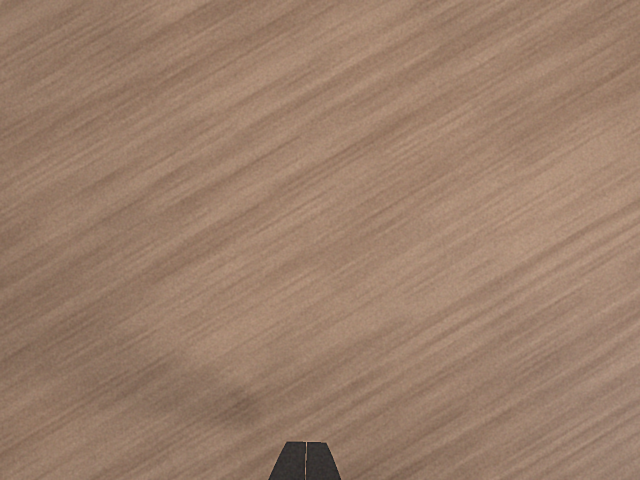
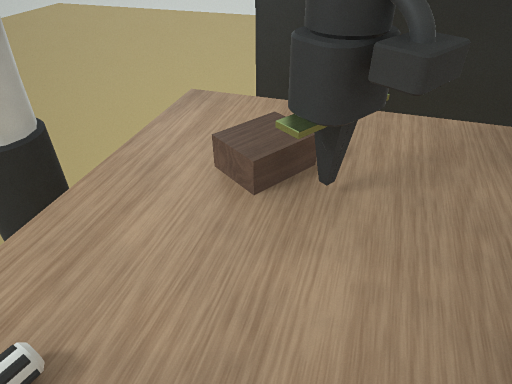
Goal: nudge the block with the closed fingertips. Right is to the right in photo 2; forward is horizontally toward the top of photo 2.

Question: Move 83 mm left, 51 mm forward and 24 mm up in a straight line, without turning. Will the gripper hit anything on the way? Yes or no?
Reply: Yes
